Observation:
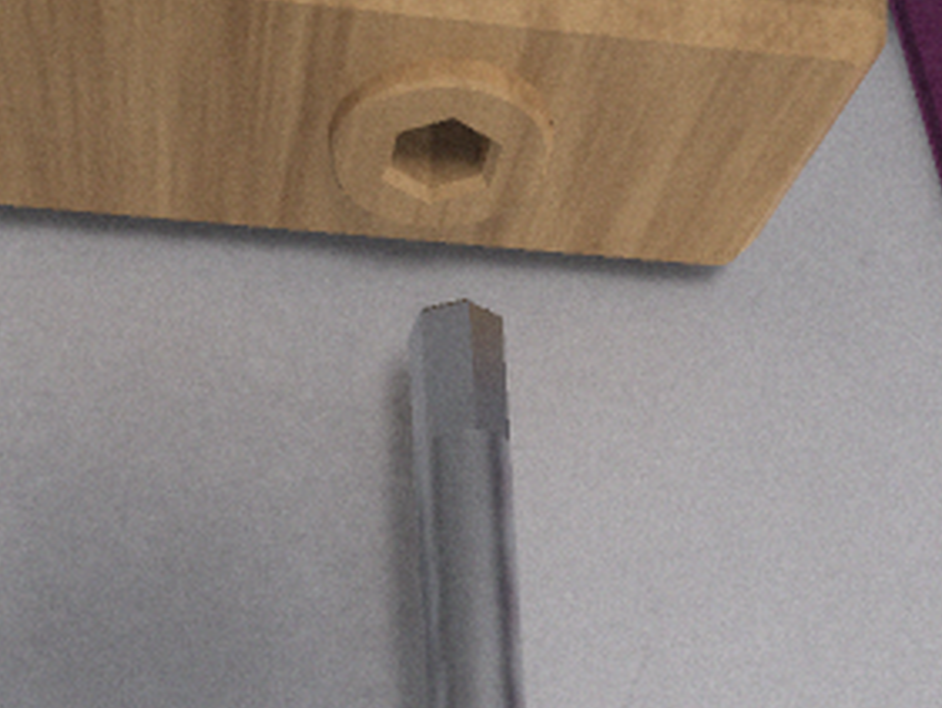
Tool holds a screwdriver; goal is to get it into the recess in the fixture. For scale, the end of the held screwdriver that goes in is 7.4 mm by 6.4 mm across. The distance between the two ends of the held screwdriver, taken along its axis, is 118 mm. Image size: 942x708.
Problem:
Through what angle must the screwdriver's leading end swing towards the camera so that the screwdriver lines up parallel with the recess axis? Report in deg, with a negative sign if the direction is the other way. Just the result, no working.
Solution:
-1
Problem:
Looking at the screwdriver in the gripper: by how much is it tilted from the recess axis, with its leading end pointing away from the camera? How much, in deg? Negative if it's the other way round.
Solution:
-1
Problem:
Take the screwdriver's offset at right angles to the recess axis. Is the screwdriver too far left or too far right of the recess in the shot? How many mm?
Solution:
Right, 1.0 mm
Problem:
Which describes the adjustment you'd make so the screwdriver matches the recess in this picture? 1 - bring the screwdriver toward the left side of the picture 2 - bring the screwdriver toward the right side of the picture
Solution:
1
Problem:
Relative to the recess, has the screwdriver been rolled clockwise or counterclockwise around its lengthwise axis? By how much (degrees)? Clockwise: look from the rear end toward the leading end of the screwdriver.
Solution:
clockwise, 5 degrees
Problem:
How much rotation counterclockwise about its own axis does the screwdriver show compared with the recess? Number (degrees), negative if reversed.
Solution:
-5
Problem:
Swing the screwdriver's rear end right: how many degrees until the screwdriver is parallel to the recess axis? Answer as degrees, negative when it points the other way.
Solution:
-3
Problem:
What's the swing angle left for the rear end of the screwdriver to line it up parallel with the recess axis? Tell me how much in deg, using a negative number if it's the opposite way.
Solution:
3
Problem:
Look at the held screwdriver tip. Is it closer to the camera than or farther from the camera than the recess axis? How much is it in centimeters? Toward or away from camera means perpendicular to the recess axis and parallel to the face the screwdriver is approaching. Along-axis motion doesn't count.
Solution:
farther, 0.49 cm
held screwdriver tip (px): (454, 321)
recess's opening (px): (440, 162)
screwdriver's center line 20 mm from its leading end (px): (469, 584)
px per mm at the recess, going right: 13.8
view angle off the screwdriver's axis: 62 degrees
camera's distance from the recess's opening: 12.6 cm
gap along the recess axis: 0.90 cm
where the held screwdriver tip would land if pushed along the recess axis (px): (454, 204)
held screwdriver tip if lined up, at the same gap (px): (440, 284)
